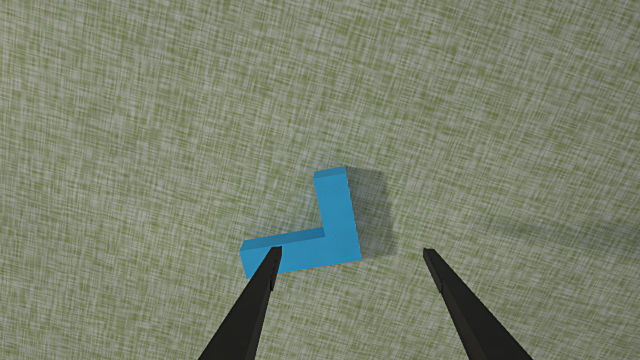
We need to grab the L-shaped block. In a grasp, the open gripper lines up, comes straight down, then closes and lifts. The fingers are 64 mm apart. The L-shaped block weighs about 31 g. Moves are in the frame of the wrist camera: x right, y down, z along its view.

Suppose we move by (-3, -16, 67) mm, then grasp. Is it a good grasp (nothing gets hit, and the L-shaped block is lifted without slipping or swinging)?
Yes.

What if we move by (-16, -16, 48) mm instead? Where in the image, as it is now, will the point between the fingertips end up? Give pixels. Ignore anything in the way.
(317, 208)
